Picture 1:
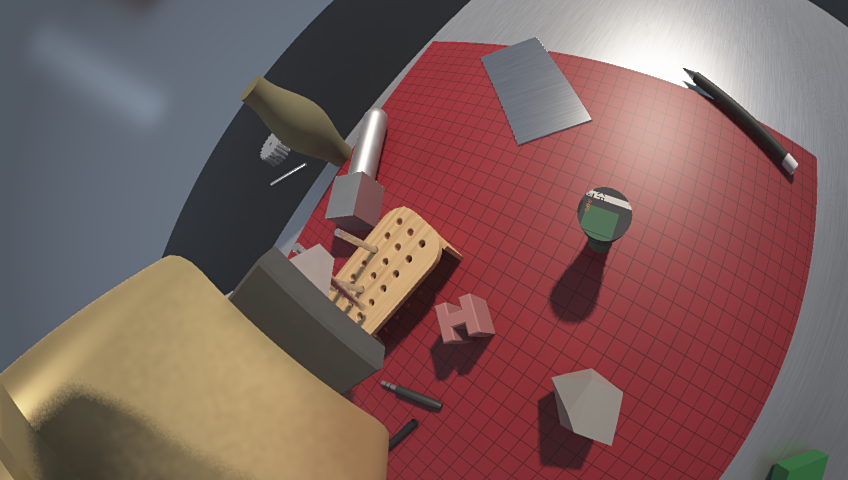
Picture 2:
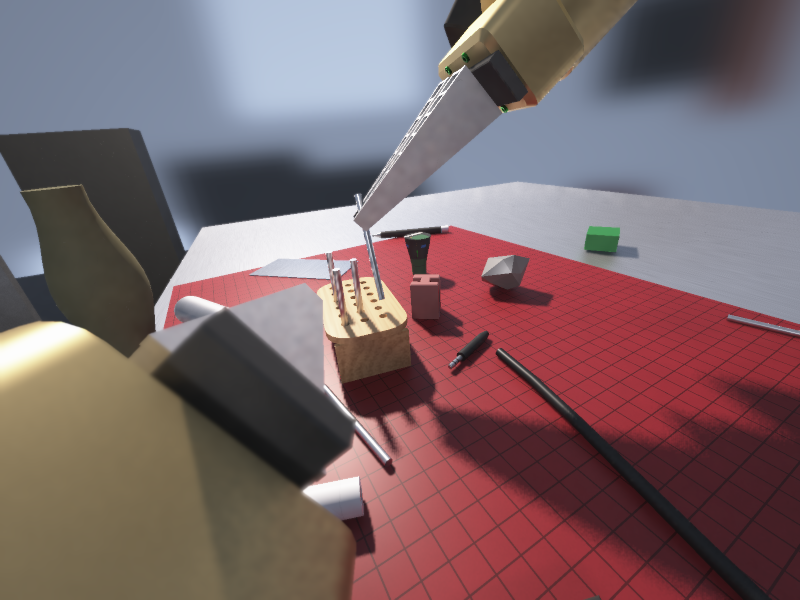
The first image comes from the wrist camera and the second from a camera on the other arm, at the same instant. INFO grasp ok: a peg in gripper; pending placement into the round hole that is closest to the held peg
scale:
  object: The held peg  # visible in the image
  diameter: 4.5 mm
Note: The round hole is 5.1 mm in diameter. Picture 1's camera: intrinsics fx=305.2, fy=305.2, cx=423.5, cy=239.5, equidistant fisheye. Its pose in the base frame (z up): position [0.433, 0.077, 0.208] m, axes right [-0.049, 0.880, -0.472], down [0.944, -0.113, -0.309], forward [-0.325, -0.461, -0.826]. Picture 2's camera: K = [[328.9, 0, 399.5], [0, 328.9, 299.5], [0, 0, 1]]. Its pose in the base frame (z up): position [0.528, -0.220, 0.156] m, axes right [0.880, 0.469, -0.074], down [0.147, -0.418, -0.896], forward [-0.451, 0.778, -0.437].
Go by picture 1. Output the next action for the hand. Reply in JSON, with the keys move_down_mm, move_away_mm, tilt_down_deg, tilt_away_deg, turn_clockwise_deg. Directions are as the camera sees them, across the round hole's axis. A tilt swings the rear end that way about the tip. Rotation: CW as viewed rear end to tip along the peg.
{"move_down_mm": -4.2, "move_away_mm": 0.2, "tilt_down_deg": 16, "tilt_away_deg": 8, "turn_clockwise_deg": 0}
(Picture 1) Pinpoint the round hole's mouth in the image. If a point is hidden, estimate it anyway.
[370, 302]
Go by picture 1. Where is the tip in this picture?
[362, 307]
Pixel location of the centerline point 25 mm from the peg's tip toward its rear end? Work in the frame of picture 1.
[343, 290]
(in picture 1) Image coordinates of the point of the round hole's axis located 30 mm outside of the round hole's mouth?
[339, 295]
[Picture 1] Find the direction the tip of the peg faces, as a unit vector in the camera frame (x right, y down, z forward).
[0.28, 0.56, 0.78]
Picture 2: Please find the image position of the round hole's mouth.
[378, 307]
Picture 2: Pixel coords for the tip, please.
[382, 299]
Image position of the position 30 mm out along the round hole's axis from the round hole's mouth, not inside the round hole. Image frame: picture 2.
[373, 268]
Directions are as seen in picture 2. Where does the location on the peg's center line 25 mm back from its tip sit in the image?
[373, 263]
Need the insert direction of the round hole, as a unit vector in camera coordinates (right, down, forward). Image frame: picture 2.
[0.07, 0.90, 0.44]
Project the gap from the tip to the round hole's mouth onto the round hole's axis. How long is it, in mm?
7.6 mm
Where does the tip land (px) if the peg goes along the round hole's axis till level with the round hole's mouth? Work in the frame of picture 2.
[383, 309]
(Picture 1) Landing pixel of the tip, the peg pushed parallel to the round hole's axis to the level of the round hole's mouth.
[369, 309]
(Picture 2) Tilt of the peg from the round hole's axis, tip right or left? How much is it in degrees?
6.5° right
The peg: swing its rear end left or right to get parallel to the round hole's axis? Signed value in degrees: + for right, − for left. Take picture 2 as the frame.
6.5
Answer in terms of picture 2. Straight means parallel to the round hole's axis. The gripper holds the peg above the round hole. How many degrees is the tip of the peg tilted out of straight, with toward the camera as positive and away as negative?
+17.1°
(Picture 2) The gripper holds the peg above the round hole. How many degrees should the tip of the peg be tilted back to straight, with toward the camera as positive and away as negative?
-17.1°
